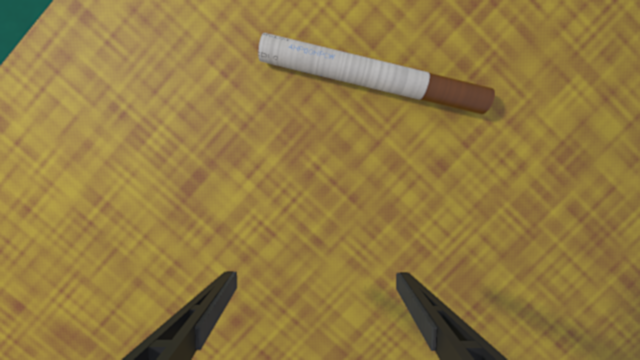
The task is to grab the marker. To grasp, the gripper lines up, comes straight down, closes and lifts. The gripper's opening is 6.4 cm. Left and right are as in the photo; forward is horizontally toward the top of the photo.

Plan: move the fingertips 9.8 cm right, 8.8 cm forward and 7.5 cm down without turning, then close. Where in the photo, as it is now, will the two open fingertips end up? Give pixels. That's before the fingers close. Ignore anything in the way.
(422, 92) and (524, 93)

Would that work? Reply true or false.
false
